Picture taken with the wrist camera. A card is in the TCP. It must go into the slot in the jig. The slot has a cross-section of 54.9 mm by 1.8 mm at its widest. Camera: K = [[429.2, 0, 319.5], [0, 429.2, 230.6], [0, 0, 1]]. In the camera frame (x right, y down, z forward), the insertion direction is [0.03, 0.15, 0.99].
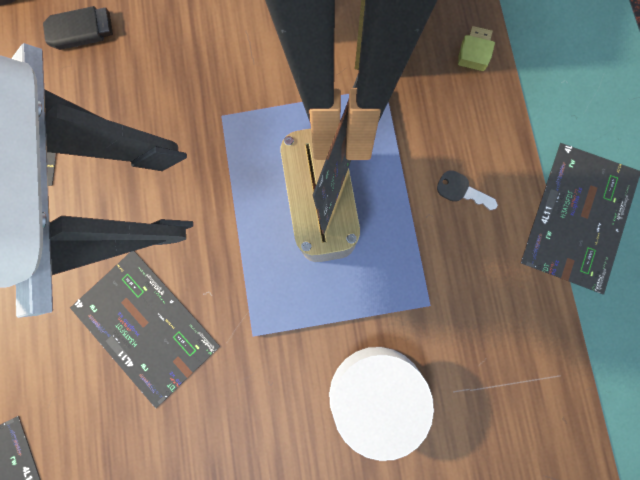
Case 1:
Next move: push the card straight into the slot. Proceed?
Not yet. Turn the card 30 degrees anticlockwise, as seen from its tail end. Shift the card 13.5 mm to the left and 2.2 mm toward the bottom of the picture. Then push it straight in.
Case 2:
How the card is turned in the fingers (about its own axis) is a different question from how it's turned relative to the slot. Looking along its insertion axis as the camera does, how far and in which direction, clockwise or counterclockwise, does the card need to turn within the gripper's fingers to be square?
It needs to turn 20° counterclockwise in the fingers.
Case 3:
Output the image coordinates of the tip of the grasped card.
(340, 187)
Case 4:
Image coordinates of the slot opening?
(315, 191)
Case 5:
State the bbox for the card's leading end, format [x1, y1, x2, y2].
[323, 143, 357, 231]
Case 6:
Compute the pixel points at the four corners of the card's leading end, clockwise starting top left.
(355, 143), (357, 144), (325, 231), (323, 231)
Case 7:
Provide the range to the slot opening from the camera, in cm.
23.2 cm
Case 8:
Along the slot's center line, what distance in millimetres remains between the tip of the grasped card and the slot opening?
Hard to tell when looking along the axis: probably 0 to 12 mm. A side view would help.
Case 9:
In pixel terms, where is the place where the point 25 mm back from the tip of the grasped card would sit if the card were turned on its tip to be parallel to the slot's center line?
(341, 174)
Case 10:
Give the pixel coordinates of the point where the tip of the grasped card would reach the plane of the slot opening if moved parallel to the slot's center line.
(340, 187)
